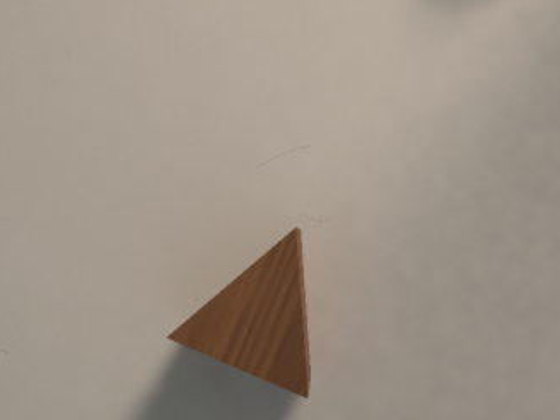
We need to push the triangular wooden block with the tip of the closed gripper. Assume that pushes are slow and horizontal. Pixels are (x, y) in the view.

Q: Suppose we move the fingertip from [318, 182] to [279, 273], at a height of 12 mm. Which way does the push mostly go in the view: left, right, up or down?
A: down

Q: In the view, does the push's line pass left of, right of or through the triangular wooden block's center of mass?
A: Through it

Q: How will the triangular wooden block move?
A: It slides along with almost no turn.
